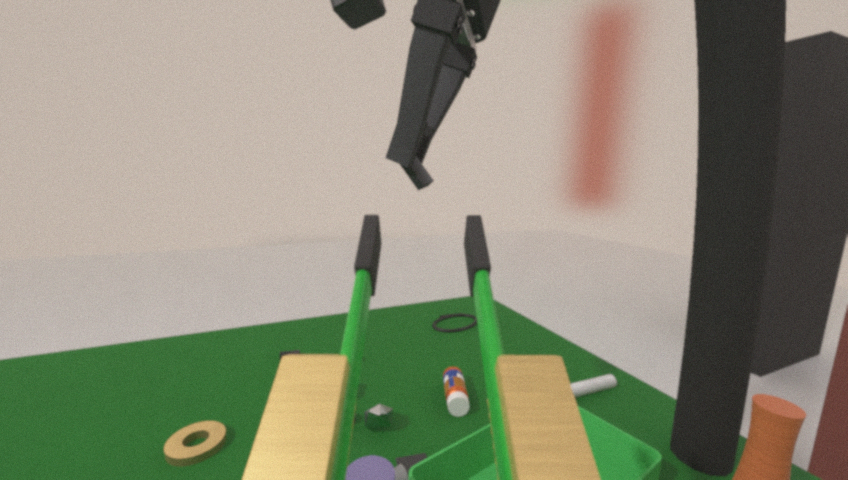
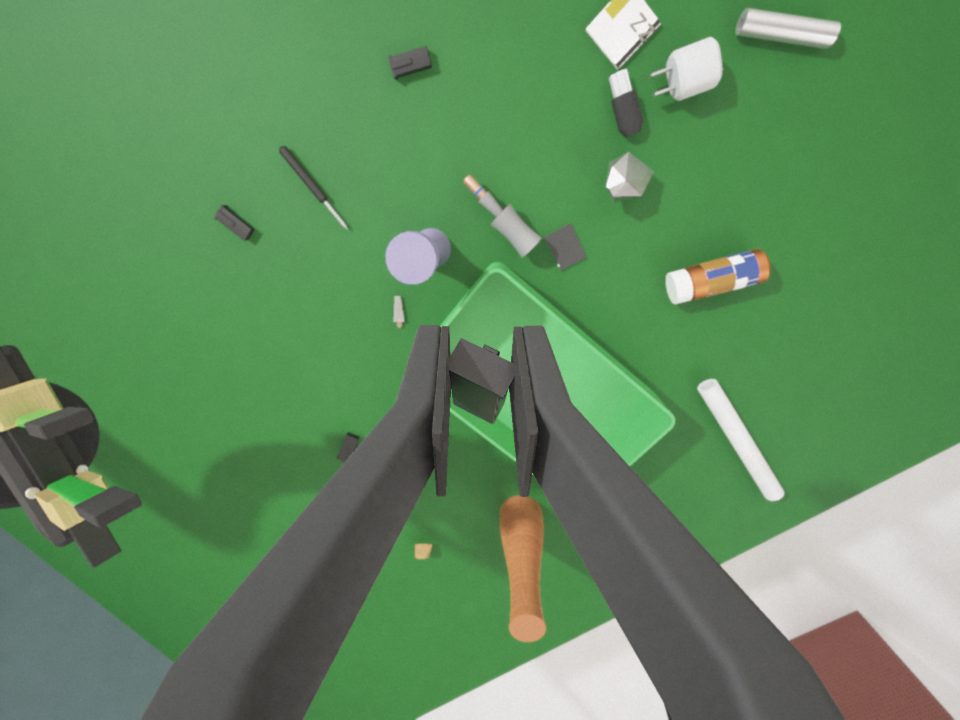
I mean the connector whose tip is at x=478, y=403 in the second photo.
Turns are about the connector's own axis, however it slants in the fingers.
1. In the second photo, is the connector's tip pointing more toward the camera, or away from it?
away

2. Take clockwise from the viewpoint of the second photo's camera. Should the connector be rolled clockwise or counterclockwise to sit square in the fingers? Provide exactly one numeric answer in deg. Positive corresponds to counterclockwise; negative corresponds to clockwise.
28

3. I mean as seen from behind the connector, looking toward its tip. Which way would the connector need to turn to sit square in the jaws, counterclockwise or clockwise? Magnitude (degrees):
28° counterclockwise

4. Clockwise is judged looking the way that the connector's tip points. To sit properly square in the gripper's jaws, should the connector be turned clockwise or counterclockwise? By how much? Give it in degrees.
28° counterclockwise
